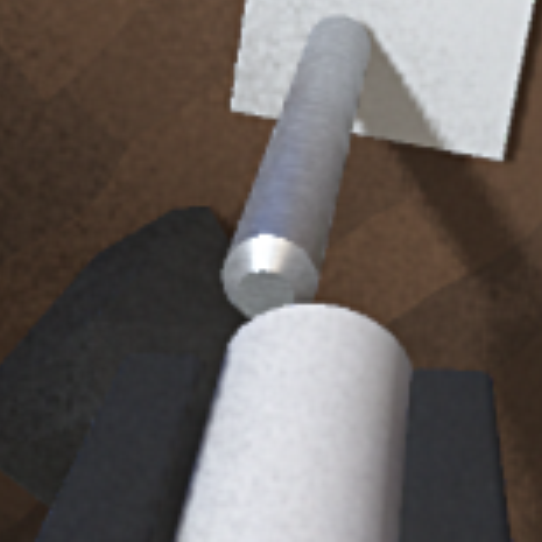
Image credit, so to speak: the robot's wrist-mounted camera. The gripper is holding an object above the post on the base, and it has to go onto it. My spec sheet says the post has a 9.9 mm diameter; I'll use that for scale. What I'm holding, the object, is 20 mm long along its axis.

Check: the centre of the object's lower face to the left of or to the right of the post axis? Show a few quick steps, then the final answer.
Leading end at (318, 373), post at (265, 296)
Gap along the axis ≈ 6.8 mm
Pushed straight on, it lands at (331, 310)
Its miss has a component of 67.7 px right
Scale that way ≈ 10.01 px/mm
Offset = 67.7 / 10.01 = 6.8 mm
Final answer: Right

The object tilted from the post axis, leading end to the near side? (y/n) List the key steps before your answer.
If it were straight, the object would be seen about 47° from end-on
It's seen about 55° from end-on
Its back end leans 55 - 47 = 8° to the far side, so its leading end points to the near side
Final answer: Yes

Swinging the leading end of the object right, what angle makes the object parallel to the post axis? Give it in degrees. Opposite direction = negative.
2
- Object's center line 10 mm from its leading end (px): (296, 503)
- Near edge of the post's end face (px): (271, 270)
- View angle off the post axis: 45 degrees
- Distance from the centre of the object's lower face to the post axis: 6.8 mm
